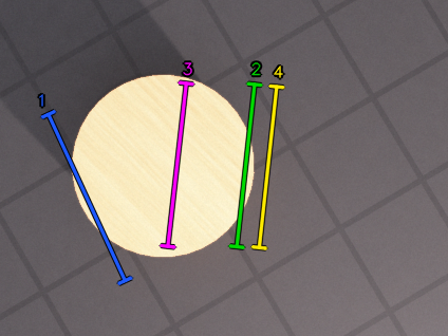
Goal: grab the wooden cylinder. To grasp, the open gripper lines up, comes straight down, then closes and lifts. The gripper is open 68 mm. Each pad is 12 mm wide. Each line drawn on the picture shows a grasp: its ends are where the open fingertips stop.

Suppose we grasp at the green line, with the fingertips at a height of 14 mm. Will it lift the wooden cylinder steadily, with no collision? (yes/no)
no
